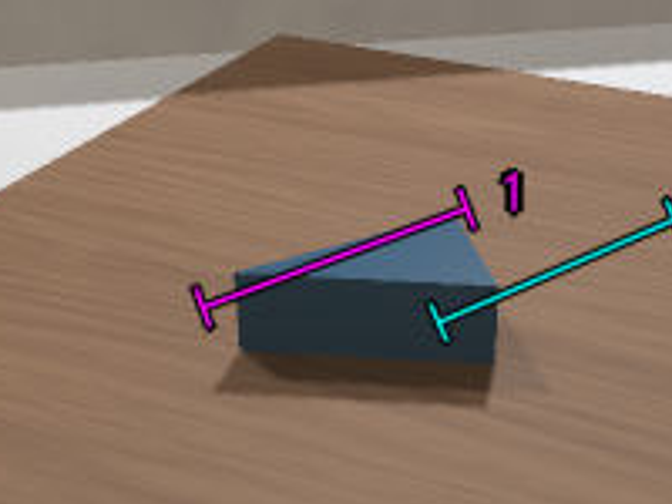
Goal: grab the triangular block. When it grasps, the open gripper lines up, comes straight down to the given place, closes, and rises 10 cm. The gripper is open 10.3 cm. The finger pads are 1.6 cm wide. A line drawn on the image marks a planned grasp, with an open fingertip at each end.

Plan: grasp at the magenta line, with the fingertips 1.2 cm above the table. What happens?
The fingers miss it, and close on air.
